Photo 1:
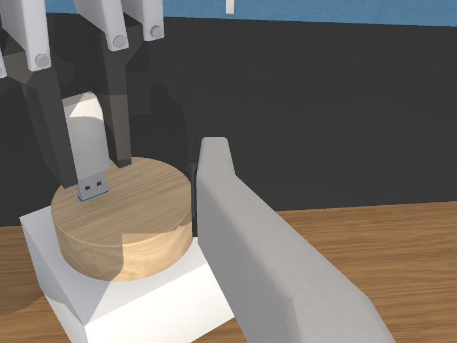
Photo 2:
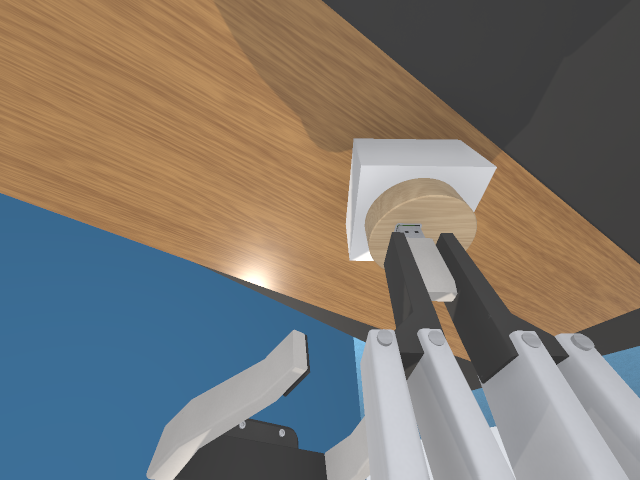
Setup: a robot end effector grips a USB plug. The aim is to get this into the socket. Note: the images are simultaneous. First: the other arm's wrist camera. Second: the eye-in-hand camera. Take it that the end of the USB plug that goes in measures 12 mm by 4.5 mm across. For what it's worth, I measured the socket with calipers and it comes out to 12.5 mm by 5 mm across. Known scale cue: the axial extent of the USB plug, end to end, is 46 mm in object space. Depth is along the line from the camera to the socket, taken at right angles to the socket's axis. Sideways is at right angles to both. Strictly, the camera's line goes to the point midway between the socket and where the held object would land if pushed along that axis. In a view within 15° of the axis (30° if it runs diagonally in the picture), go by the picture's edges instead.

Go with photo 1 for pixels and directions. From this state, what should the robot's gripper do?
It's lined up and straight, so slide it straight in.

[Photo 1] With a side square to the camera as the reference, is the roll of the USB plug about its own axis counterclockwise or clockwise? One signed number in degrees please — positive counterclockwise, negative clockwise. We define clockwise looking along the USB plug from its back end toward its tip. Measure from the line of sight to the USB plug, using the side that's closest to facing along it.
18
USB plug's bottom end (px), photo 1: (92, 193)
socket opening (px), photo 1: (92, 193)
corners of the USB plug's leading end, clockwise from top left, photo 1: (77, 195), (103, 185), (108, 191), (81, 201)
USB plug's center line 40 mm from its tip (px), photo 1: (78, 112)
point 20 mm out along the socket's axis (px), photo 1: (86, 155)
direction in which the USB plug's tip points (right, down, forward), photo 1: [-0.01, 0.80, 0.59]
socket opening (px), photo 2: (407, 228)
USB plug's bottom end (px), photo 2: (407, 228)
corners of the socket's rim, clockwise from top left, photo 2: (397, 224), (420, 225), (417, 232), (395, 231)
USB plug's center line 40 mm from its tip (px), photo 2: (432, 285)
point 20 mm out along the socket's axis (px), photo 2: (418, 252)
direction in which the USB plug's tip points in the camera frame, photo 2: [0.02, -0.64, 0.76]
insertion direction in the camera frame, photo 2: [0.02, -0.64, 0.76]
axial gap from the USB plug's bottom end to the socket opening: 0 mm
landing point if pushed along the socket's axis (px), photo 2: (407, 228)
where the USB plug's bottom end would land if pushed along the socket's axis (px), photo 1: (93, 193)
